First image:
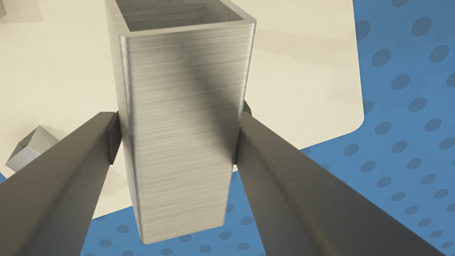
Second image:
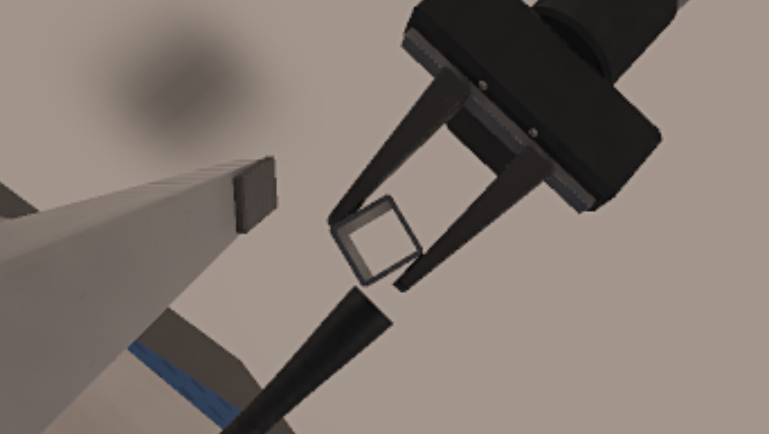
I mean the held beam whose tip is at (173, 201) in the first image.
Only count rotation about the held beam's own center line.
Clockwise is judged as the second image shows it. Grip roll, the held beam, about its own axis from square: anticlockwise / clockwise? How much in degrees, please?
16° clockwise
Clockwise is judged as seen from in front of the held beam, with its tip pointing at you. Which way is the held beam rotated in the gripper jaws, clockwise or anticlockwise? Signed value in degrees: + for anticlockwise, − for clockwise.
-16
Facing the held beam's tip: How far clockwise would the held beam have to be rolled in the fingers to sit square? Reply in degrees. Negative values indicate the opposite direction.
-16
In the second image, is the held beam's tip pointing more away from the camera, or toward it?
Toward
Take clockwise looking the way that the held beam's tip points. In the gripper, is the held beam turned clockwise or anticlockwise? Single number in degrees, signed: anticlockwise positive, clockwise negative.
16
